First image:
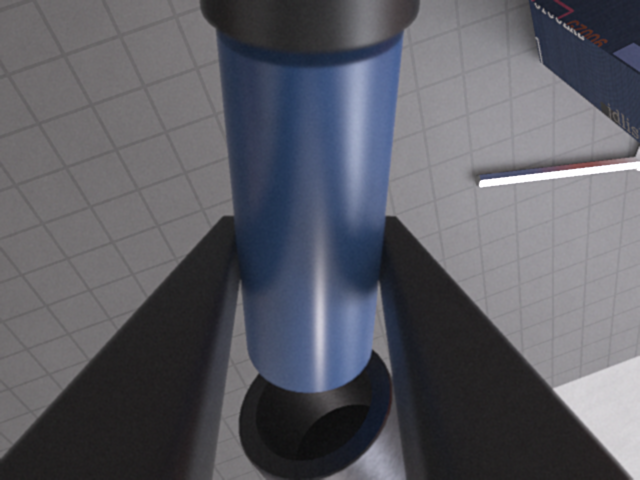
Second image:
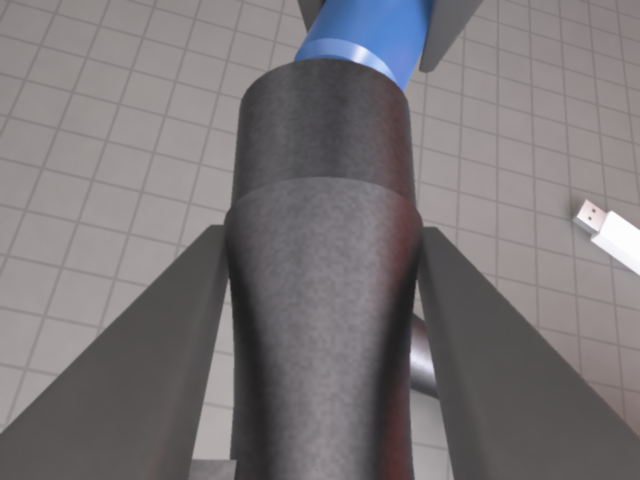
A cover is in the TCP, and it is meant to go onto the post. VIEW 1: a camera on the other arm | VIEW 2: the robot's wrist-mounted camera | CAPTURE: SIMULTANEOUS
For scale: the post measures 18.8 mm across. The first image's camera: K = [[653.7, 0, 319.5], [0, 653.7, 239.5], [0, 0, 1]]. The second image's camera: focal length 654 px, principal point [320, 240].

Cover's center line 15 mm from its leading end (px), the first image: [343, 448]
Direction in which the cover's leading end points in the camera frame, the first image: [-0.35, -0.69, -0.64]
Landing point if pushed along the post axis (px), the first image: [312, 366]
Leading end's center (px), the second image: [324, 117]
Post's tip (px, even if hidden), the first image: [309, 347]
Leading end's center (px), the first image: [312, 402]
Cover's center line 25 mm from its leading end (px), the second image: [322, 265]
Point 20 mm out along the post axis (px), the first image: [309, 421]
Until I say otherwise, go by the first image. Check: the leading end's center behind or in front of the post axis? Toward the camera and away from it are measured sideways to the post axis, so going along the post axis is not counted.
In front
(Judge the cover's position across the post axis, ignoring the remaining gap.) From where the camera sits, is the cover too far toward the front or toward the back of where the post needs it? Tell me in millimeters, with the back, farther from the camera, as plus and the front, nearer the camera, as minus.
-3.6 mm
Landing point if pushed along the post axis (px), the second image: [345, 76]
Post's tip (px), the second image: [341, 91]
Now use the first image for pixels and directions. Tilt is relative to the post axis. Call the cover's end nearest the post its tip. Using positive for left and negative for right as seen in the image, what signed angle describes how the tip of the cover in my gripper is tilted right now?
21°
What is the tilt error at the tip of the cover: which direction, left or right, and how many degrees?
Left, 21°
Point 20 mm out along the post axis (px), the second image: [294, 185]
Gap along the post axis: 9.0 mm
